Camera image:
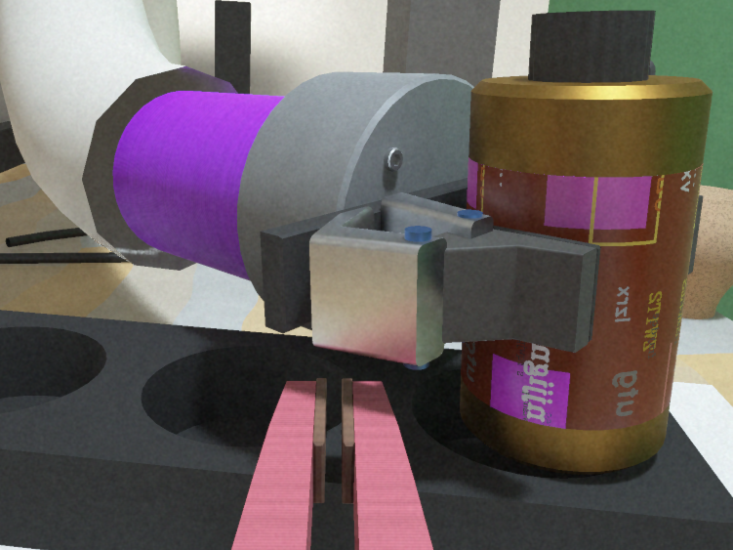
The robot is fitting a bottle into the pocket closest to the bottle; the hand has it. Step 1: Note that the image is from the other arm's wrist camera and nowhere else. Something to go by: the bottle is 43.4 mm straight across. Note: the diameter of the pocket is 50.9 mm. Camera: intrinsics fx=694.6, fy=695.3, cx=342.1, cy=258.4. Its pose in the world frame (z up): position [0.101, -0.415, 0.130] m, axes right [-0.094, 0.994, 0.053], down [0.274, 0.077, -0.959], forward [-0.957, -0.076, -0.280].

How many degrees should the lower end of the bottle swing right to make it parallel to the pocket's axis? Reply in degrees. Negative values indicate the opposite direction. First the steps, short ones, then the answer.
Lower end at [557, 422]
50 mm back along its center line: [576, 202]
If it were straight, that would be at [592, 201]
The difference has a component of 16.0 px left
At about 5.22 px/mm, that's 16.0 / 5.22 = 3.1 mm
Its top leans asin(3.1 / 50) = 4° that way, so its lower end points right
Answer: -4
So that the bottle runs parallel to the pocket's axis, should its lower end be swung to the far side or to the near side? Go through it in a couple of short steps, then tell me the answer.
Lower end at [557, 422]
50 mm back along its center line: [576, 202]
If it were straight, that would be at [592, 201]
The difference has a component of 1.8 px to the near side
At about 0.86 px/mm, that's 1.8 / 0.86 = 2.1 mm
Its top leans asin(2.1 / 50) = 2° that way, so its lower end points to the far side
Answer: near side
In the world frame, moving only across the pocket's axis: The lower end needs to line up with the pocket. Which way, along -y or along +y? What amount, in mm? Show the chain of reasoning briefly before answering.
Move right ≈ -8.1 mm, along [0.24, 0.97, 0.00]
Move to the far side ≈ 3.3 mm, along [-0.97, 0.24, 0.00]
y: -8.1 × 0.97 + 3.3 × 0.24 = -7.1 mm
Answer: -y, 7.1 mm
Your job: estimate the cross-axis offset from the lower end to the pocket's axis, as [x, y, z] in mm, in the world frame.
[-5.1, -7.1, 0.0]
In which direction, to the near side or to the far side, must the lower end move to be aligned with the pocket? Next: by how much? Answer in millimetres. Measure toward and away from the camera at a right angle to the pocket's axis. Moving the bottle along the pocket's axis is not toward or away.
far side, 3.3 mm
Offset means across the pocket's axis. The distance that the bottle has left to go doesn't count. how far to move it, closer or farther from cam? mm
farther, 3.3 mm
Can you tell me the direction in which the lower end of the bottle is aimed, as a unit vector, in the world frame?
[-0.03, 0.07, -1.00]
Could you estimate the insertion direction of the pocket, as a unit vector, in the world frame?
[0.00, 0.00, -1.00]
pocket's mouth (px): [521, 414]
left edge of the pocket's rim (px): [414, 392]
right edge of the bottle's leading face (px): [653, 436]
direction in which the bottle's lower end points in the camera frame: [0.02, 0.95, 0.30]
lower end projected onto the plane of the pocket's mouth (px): [556, 428]
